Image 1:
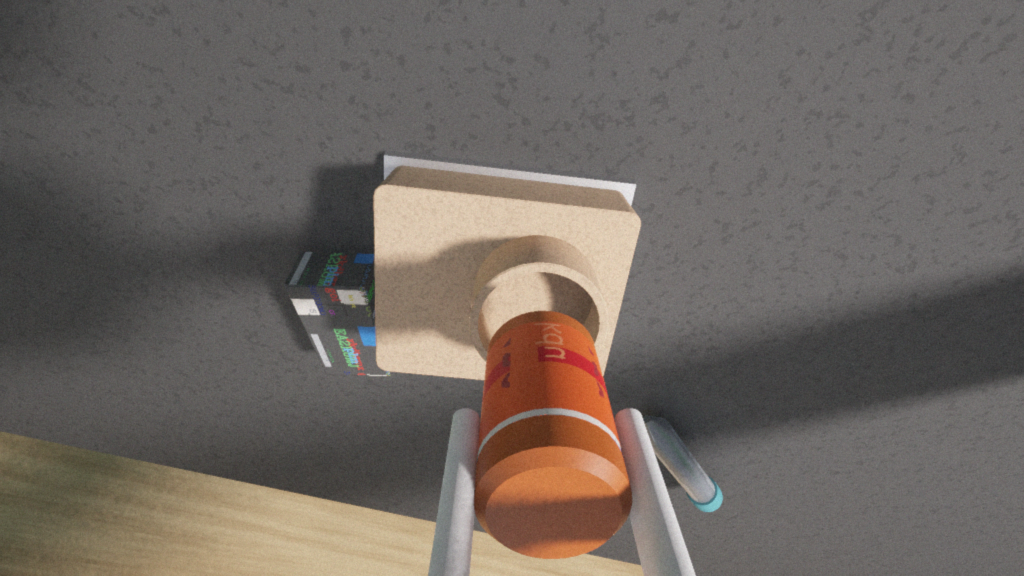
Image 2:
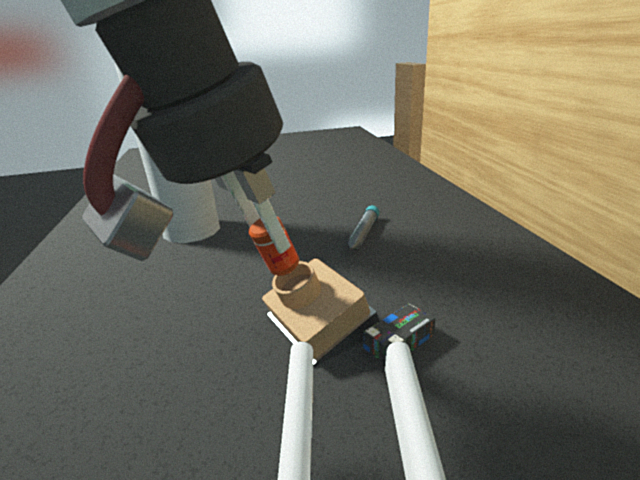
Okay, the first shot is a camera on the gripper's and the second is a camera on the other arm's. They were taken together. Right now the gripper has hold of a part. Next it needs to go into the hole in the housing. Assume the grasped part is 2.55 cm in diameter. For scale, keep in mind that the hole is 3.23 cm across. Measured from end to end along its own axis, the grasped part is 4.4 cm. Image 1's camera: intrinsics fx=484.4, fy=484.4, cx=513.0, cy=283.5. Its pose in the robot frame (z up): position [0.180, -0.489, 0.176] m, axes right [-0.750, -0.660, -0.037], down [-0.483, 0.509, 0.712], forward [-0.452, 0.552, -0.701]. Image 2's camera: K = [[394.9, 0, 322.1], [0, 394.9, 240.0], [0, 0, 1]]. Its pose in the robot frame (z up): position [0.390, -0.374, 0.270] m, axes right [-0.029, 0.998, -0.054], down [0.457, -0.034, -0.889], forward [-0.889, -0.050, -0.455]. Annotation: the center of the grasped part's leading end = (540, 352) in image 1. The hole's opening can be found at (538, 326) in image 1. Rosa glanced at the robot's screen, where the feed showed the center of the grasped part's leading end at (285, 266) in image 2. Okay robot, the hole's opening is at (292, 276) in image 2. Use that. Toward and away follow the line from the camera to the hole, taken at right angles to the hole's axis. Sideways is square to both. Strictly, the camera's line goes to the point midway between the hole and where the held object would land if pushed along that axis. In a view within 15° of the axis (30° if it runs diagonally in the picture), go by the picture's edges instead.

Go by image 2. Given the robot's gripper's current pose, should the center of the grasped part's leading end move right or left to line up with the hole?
Right
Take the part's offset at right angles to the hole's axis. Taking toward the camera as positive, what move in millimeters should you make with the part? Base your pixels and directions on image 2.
-1 mm
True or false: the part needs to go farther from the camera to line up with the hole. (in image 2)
True
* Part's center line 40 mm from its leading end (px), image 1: (551, 493)
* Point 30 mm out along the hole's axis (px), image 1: (545, 403)
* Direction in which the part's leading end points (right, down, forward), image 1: [0.01, -0.45, 0.89]
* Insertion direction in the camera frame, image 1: [0.00, -0.45, 0.89]
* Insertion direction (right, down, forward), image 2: [0.32, 0.75, 0.58]
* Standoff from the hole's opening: 14 mm
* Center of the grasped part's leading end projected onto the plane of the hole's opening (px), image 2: (291, 278)
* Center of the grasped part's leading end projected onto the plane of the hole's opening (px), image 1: (538, 322)
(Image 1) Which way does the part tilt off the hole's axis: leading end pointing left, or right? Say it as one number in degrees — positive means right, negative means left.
0
